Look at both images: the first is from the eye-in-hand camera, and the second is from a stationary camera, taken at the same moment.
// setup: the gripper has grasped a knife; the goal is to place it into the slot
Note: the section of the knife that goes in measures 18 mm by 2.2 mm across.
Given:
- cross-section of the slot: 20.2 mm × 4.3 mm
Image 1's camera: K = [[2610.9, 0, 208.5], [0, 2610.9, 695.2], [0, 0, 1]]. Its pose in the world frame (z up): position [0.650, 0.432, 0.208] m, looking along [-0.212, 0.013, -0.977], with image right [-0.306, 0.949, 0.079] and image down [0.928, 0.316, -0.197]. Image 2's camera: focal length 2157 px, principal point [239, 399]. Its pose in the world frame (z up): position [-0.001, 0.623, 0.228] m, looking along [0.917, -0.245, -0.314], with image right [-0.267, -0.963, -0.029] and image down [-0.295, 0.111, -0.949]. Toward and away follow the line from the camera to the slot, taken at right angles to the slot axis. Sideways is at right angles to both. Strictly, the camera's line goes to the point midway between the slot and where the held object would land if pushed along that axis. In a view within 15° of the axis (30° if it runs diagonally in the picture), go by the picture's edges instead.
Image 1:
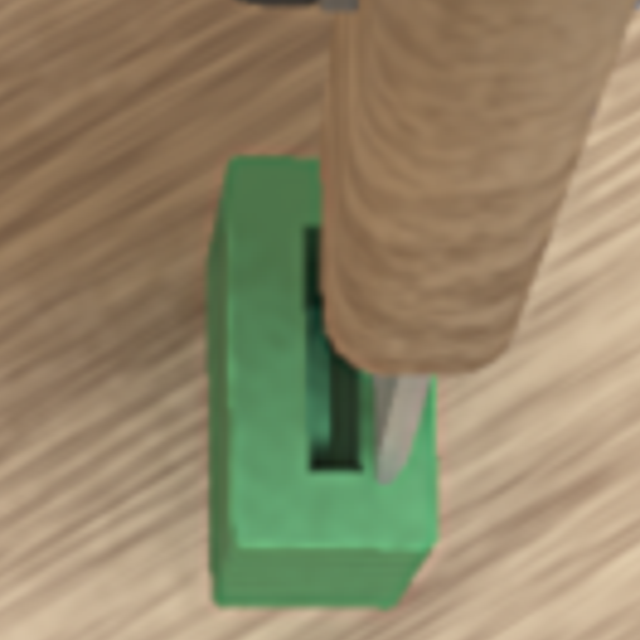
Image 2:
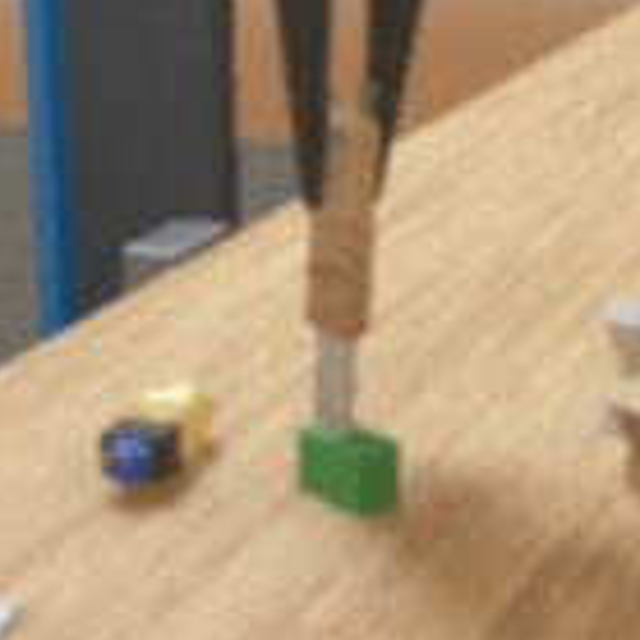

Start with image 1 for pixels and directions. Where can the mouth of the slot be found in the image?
[332, 348]
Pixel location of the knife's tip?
[381, 380]
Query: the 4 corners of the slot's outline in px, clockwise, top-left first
[302, 225], [356, 226], [362, 472], [307, 472]
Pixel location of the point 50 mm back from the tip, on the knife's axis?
[443, 111]
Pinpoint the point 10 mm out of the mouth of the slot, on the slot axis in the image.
[349, 304]
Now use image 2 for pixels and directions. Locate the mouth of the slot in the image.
[348, 433]
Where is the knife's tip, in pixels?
[332, 431]
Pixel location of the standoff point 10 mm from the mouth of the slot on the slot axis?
[347, 402]
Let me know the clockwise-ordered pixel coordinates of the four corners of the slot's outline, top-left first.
[322, 426], [333, 423], [374, 440], [362, 443]
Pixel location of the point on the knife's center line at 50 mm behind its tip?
[339, 269]
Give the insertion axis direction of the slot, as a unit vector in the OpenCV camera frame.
[0.03, 0.95, 0.31]
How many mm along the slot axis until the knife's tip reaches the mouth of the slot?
0.7 mm
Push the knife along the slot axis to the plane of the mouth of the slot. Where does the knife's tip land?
[332, 433]
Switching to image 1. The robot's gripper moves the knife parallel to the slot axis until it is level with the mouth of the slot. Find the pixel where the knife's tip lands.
[380, 382]
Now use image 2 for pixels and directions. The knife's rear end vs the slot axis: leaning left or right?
right
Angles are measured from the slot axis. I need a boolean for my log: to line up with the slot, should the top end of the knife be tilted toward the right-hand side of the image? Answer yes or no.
no
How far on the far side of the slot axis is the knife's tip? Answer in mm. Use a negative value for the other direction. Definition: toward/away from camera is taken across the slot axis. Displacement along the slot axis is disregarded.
0.1
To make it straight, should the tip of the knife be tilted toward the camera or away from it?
The tip should be tilted 2° away from the camera.
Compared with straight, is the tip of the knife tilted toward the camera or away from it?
The tip is tilted 2° toward the camera.
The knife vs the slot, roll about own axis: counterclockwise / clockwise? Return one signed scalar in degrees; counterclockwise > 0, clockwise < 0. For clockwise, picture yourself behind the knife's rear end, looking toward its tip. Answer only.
0
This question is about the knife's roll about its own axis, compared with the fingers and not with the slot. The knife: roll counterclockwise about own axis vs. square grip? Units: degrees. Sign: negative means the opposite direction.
0
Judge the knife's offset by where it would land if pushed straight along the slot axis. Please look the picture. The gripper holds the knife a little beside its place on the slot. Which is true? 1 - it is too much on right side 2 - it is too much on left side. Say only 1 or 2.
2
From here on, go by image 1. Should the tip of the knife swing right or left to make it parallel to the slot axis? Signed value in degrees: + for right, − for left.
-4
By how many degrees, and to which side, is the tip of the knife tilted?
4° to the right
